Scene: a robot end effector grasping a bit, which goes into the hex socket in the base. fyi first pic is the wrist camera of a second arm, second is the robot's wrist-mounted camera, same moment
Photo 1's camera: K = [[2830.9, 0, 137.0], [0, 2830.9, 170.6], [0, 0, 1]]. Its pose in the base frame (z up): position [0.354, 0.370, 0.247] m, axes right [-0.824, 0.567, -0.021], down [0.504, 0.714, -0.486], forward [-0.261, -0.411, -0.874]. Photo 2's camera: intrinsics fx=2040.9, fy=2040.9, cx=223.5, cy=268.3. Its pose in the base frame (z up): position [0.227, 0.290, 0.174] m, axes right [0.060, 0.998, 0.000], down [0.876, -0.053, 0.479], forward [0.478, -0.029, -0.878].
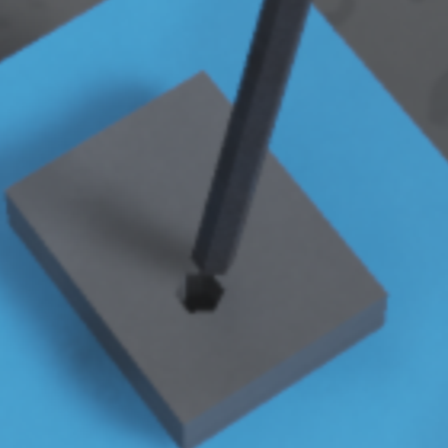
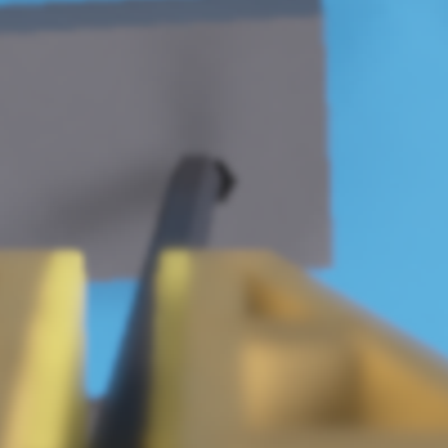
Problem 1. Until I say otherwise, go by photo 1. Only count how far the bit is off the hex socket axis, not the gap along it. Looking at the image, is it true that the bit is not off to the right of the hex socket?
No
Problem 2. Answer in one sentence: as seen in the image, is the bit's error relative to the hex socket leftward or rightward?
Its error is rightward.
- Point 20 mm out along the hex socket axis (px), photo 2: (207, 317)
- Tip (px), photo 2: (196, 174)
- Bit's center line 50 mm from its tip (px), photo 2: (138, 405)
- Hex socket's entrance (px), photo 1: (199, 292)
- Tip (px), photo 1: (211, 261)
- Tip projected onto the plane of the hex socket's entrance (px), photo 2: (196, 160)
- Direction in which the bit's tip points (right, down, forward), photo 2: [0.04, -0.27, 0.96]
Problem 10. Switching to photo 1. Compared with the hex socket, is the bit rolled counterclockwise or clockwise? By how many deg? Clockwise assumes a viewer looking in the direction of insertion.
Clockwise, 3°
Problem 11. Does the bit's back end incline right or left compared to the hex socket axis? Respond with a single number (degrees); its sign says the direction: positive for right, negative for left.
+10
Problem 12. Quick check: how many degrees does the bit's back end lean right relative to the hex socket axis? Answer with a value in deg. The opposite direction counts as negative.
+10
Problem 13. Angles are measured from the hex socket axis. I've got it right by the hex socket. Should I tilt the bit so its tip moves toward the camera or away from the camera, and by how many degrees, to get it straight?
Tip away from the camera, 9°
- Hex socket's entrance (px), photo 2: (209, 182)
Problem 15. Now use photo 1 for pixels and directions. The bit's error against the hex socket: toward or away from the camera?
Away
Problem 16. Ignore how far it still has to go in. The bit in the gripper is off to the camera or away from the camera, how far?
Away from the camera, 1.7 mm.
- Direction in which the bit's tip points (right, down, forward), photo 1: [-0.15, 0.61, 0.78]
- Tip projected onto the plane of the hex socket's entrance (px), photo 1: (211, 273)
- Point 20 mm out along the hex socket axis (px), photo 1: (199, 174)
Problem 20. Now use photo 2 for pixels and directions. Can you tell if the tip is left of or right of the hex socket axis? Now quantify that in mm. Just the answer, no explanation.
Left, 1.0 mm
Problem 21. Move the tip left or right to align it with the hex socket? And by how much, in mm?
Right, 1.0 mm
